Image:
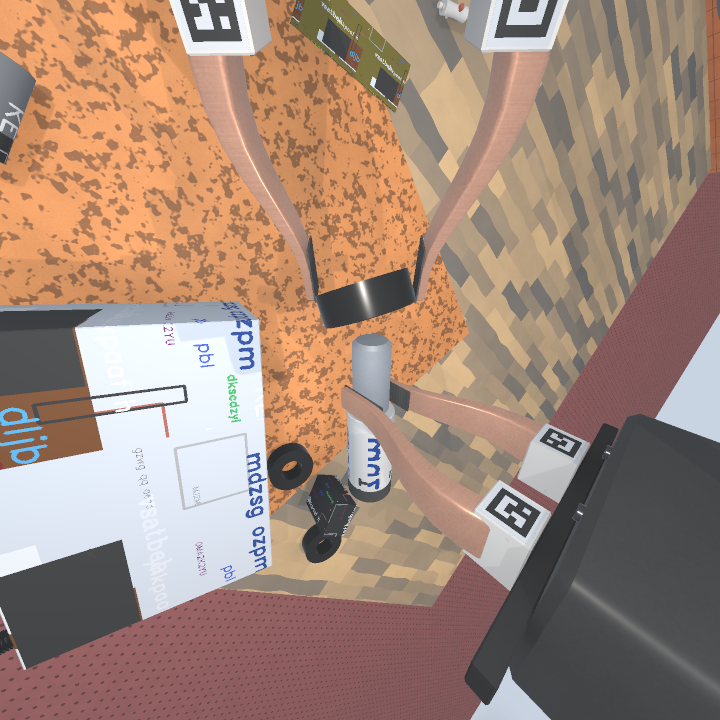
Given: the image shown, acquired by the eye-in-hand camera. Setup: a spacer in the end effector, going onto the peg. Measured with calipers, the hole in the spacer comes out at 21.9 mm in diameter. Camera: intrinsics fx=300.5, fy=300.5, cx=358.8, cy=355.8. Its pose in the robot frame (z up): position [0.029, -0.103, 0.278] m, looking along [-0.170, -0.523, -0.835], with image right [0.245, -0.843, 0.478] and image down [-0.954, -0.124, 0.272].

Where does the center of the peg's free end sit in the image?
(371, 339)
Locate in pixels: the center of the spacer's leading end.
(370, 313)
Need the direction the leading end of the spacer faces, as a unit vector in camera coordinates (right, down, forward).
[0.29, 0.93, 0.21]
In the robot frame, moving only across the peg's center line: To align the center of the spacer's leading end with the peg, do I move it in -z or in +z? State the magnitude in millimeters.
+z, 2.2 mm
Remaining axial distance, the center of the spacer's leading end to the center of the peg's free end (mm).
12.9 mm
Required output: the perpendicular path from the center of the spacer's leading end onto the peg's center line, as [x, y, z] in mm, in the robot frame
[-0.3, -0.1, 2.2]
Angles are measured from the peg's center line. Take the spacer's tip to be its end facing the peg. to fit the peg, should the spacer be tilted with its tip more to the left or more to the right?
left
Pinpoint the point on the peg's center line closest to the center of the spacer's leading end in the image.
(372, 315)
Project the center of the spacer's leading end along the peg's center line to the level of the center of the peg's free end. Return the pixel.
(369, 338)
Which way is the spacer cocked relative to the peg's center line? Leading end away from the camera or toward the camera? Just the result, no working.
Toward
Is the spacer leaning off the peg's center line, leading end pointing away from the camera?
No
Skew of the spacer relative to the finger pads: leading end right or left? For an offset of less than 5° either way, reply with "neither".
Right
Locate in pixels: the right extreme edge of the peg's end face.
(388, 339)
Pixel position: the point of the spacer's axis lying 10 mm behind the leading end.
(364, 294)
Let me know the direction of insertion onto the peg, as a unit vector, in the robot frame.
[-0.93, -0.34, -0.11]
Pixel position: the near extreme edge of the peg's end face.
(371, 346)
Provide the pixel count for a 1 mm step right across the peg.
2.0
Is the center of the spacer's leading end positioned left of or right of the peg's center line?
Left
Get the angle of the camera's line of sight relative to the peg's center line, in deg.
68°
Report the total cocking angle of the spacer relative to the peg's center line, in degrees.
21°
